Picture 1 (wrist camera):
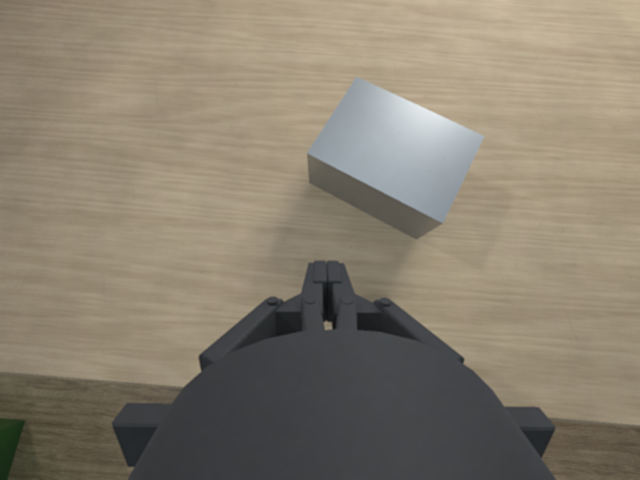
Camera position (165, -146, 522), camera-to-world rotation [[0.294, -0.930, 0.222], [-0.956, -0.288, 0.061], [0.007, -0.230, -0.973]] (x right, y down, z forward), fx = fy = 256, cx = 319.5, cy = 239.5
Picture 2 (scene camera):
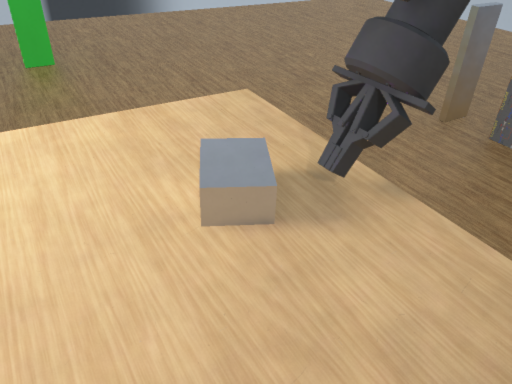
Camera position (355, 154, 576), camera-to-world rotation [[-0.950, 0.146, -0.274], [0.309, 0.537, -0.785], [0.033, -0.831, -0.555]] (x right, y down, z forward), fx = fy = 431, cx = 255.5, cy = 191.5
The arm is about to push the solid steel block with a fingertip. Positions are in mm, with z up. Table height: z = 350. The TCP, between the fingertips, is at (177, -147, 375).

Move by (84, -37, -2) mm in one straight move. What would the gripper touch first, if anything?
The solid steel block

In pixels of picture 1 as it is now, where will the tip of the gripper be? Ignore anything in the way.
(418, 171)

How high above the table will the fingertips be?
23 mm
